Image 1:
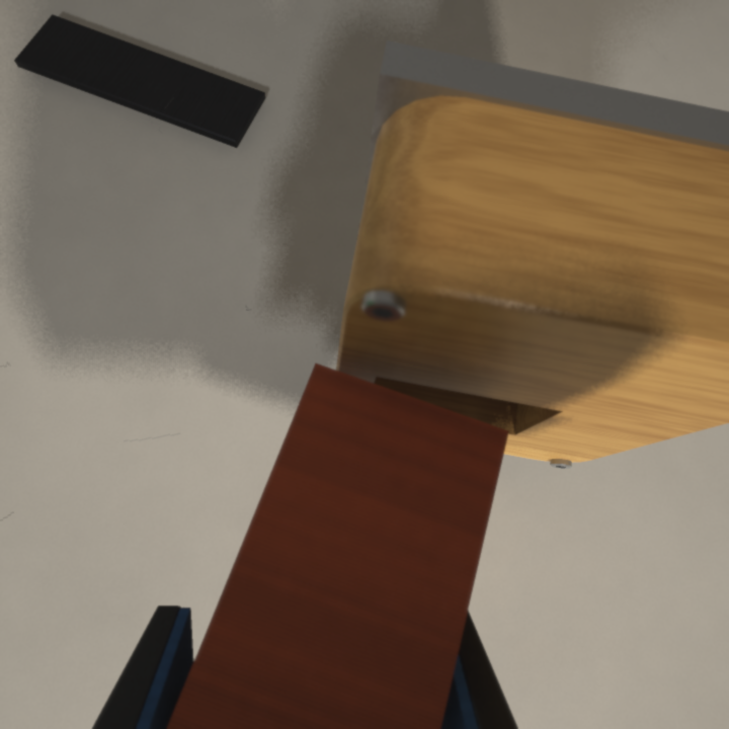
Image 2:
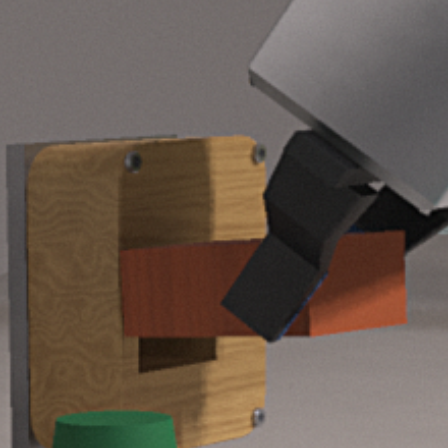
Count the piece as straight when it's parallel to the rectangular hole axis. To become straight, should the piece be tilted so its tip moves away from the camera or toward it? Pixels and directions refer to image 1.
It should be tilted so its tip moves toward the camera.
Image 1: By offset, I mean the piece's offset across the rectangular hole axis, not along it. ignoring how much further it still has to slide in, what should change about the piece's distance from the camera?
make it farther
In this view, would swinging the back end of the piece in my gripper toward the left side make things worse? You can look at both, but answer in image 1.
Yes
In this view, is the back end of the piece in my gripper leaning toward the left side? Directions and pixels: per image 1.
Yes
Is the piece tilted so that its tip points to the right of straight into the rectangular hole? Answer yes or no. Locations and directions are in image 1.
yes
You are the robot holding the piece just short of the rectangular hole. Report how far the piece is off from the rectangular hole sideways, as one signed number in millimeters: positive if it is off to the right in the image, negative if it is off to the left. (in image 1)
-10.9 mm
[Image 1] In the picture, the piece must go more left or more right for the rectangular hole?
More right
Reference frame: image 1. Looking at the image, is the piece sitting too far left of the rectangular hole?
Yes
